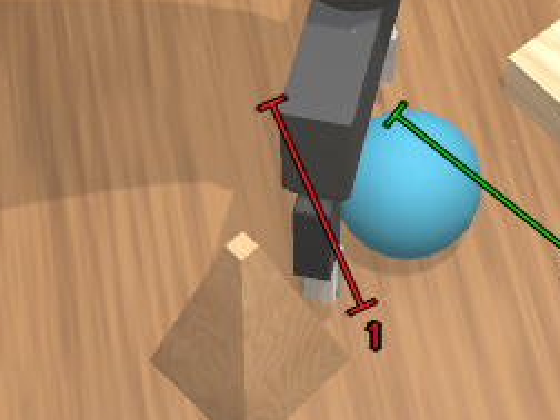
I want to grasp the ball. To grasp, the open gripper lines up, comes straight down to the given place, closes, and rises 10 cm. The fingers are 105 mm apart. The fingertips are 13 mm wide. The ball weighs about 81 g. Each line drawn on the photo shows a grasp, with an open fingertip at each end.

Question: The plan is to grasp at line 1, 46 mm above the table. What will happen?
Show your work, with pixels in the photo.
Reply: Open fingertips: (271, 103) and (361, 307)
Way in: clear.
Between the pads: nothing. They close 8 mm to the side of it.
Answer: The fingers miss it, and close on air.
